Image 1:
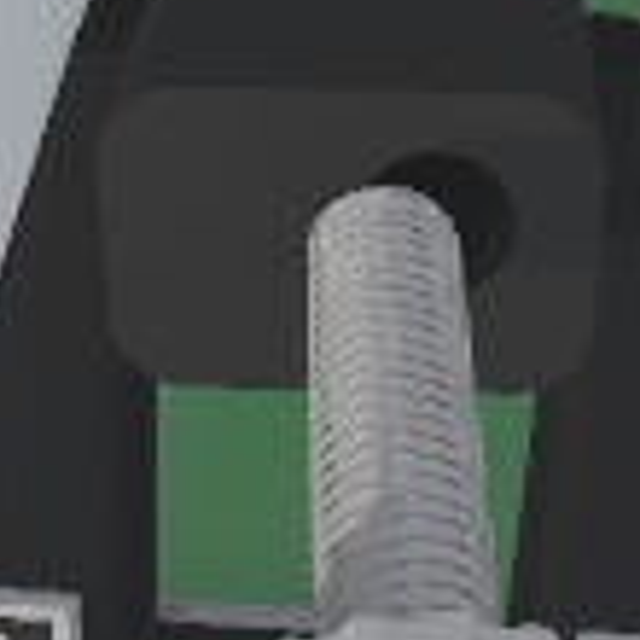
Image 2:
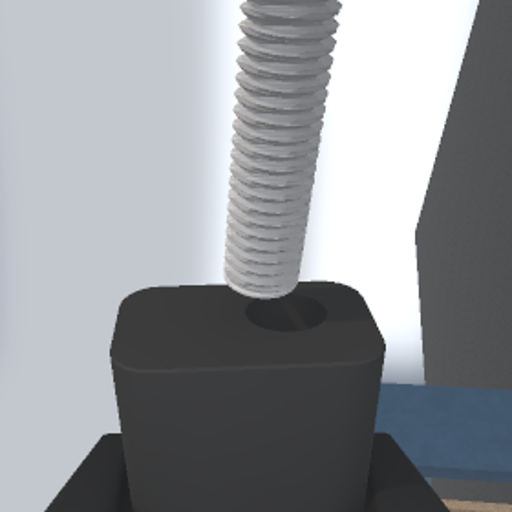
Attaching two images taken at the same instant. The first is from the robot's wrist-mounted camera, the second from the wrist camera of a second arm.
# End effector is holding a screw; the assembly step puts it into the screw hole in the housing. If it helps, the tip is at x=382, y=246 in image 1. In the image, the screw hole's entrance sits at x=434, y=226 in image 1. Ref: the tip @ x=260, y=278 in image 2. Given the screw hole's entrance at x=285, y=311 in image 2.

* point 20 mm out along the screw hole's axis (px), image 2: x=291, y=155
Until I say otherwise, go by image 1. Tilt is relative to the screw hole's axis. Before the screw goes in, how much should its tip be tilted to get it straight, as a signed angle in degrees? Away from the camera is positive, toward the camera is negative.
+9°
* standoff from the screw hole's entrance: 4.5 mm
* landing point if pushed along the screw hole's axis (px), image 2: x=260, y=309
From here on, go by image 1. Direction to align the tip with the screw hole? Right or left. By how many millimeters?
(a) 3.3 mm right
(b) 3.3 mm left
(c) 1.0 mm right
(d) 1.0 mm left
a
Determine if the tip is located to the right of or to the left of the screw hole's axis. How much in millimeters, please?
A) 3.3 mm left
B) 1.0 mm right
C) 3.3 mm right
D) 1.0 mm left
A
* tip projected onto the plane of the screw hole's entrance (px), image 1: x=384, y=214
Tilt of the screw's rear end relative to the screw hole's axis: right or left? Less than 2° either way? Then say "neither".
right
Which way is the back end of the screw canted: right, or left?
It's canted right.
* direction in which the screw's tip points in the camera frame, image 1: [-0.05, -0.68, 0.73]
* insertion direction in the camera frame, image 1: [0.02, -0.56, 0.83]
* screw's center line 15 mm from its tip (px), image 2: x=273, y=165
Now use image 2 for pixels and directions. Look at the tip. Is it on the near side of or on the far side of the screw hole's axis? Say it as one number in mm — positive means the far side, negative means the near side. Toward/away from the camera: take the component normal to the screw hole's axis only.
0.4
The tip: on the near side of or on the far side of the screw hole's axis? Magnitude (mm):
0.4 mm to the far side
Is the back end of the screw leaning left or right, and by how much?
Right, 5°
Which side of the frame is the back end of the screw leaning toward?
Right
